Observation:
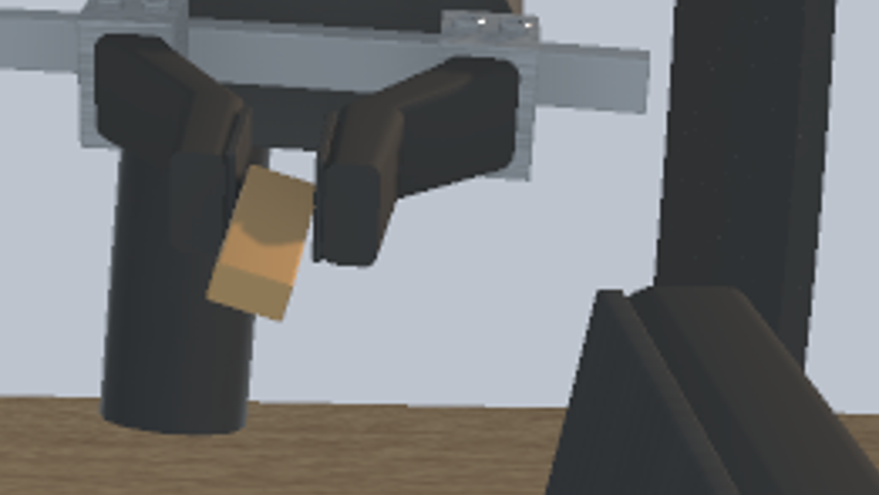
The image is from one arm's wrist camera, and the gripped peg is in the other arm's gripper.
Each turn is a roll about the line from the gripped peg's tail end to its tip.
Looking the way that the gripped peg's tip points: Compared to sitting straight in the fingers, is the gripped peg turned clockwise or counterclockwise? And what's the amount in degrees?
counterclockwise, 14°
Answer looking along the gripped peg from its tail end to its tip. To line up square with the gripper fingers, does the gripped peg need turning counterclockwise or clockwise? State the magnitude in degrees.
clockwise, 14°
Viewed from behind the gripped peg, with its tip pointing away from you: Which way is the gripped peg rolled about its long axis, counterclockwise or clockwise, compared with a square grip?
counterclockwise
